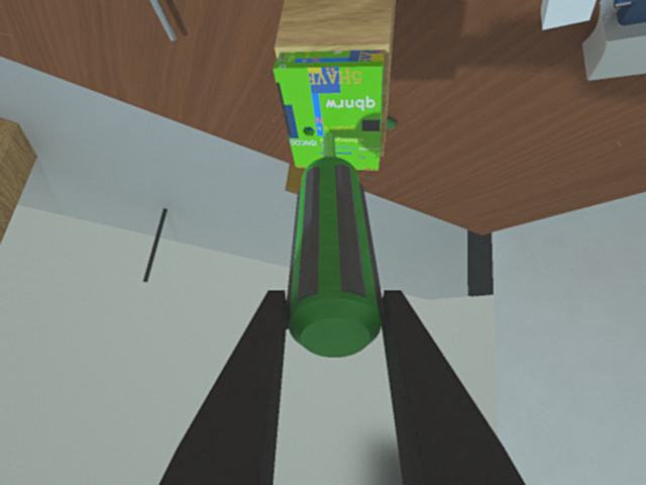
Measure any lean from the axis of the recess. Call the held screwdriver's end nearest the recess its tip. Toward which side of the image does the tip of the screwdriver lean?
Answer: Left
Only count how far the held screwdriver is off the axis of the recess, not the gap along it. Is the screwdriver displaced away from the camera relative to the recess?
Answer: No
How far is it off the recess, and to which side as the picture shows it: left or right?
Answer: 10 mm to the right
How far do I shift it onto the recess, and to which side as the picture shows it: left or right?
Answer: 10 mm to the left
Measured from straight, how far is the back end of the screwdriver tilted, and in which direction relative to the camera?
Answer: 17°, toward the camera
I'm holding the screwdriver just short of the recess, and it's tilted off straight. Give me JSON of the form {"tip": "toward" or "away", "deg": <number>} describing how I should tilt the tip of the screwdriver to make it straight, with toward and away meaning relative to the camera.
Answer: {"tip": "toward", "deg": 17}
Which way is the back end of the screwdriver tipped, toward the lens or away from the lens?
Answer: Toward the lens
